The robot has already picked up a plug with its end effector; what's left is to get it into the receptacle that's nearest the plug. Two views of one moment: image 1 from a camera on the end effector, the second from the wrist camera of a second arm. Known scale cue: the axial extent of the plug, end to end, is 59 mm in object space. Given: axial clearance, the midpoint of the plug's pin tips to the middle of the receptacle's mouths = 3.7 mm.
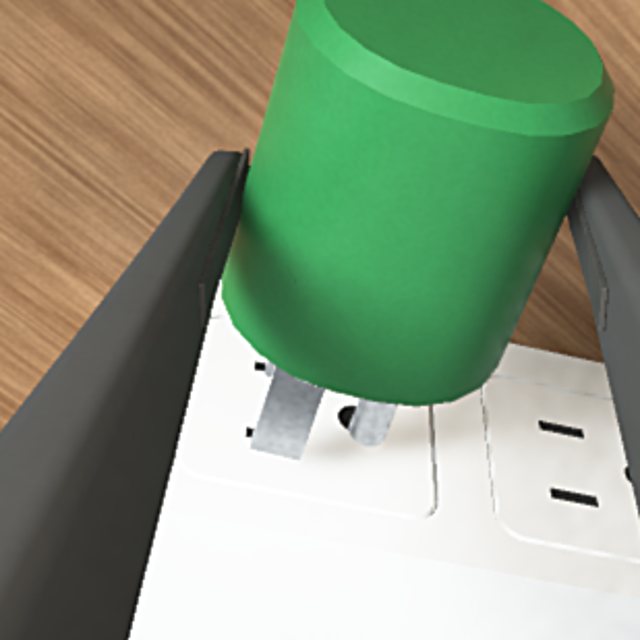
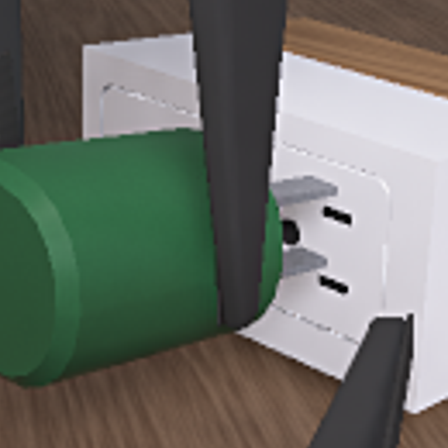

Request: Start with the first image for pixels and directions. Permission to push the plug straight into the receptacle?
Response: Not yet. Swing the plug's back end 3.0° away from the camera, pivoting on its tip. Roll it 2.8° counterclockwise, as seen from its back end. Move the plug 1.5 mm left and 6.1 mm away from the camera. Then guide it straight in.
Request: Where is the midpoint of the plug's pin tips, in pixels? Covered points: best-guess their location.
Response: x=320, y=424
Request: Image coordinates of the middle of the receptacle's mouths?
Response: x=313, y=410
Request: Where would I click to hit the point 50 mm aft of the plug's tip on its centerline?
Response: x=439, y=96
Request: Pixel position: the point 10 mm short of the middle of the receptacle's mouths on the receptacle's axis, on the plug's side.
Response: x=332, y=352
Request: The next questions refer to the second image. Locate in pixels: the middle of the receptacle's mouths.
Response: x=313, y=242
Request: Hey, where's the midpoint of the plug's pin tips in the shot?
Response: x=298, y=211
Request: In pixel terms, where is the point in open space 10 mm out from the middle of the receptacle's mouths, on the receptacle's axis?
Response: x=271, y=254
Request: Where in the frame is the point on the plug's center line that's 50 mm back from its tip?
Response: x=43, y=262
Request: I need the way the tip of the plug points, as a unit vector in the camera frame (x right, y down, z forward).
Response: [0.58, -0.18, 0.79]
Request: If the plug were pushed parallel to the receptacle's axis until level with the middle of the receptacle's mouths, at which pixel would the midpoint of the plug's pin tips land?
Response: x=313, y=207
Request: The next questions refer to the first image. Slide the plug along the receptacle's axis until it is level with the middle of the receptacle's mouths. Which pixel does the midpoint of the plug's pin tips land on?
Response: x=313, y=445
